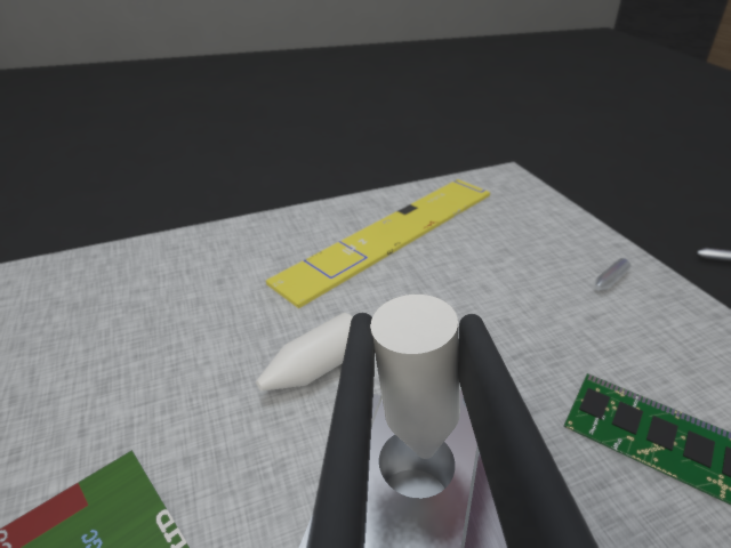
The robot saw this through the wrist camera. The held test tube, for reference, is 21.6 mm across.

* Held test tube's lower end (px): [425, 451]
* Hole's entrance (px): [416, 461]
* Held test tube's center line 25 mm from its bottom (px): [420, 398]
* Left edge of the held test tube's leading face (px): [417, 450]
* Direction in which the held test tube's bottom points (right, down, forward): [0.12, 0.80, 0.58]
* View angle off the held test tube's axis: 34 degrees
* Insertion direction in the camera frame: [0.01, 0.81, 0.59]
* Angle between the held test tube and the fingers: 68 degrees
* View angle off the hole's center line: 33 degrees
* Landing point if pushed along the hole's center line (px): [424, 470]
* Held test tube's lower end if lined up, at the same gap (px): [418, 442]
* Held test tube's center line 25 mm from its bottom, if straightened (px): [430, 398]
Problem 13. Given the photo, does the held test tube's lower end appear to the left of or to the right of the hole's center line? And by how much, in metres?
0.003 m right
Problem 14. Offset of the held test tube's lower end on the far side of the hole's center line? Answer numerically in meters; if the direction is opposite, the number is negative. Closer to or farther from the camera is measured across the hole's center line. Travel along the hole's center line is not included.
-0.003
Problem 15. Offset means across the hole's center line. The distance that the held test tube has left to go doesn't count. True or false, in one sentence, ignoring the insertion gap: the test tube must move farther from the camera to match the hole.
True, it must move farther from the camera.
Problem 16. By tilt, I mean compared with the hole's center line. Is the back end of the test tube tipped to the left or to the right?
left
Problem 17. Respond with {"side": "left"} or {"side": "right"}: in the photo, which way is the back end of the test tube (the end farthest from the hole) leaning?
{"side": "left"}
